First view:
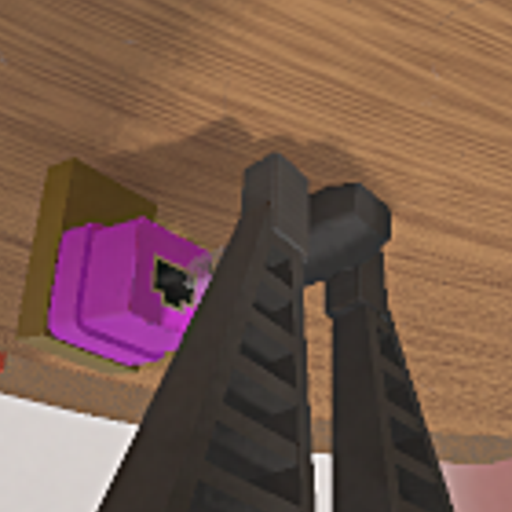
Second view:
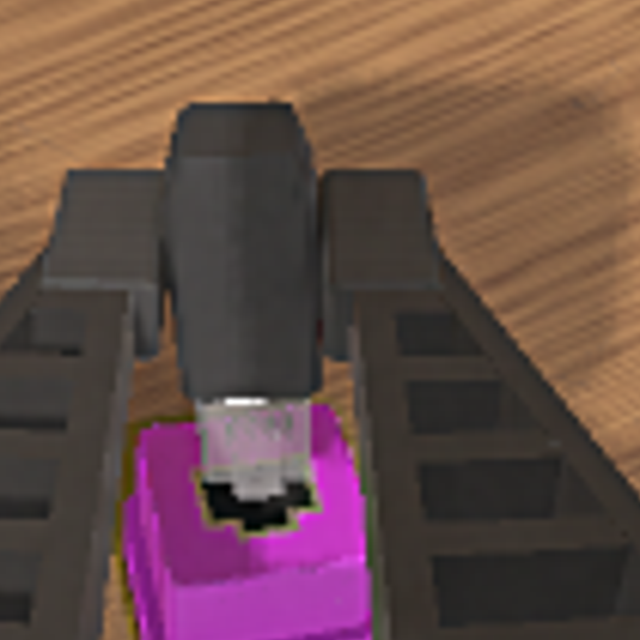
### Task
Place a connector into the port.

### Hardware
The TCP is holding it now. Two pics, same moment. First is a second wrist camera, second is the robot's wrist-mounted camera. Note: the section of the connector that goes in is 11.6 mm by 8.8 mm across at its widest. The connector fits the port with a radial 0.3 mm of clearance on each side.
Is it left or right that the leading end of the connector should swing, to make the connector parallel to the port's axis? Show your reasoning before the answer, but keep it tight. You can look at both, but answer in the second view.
Leading end at [259, 461]
30 mm back along its center line: [244, 255]
If it were straight, that would be at [273, 273]
The difference has a component of 31.2 px left
At about 10.5 px/mm, that's 31.2 / 10.5 = 3.0 mm
Its back end leans asin(3.0 / 30) = 6° that way, so its leading end points right
=> Left

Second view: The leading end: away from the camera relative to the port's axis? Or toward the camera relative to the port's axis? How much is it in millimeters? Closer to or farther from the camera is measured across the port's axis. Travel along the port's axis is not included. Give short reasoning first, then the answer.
The second view: leading end at [259, 461], port at [256, 490]
The first view: leading end at [206, 286], port at [174, 282]
Let g be the gap along the axis, d the offset away from the second view's camera, and s the offset to the right in the second view
s ≈ 0.0 mm
In the second view it looks 3.3 mm out along the axis: 0.59 g + 0.81 d = 3.3
In the first view it looks 2.7 mm across the axis (down is positive): -0.7 d + 0.71 s = 2.7
Solving: g = 10.9 mm, d = -3.9 mm
=> Toward, 3.9 mm

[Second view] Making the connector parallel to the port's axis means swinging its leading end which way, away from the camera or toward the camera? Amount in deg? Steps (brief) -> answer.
If it were straight, the connector would be seen about 37° from end-on
It's seen about 42° from end-on
Its back end leans 42 - 37 = 5° away from the camera, so its leading end points toward the camera
=> Away, 5 deg
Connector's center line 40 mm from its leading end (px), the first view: [352, 221]
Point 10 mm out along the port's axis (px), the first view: [207, 274]
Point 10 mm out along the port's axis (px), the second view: [260, 440]
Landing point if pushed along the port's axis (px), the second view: [254, 516]
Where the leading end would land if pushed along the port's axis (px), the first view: [169, 295]
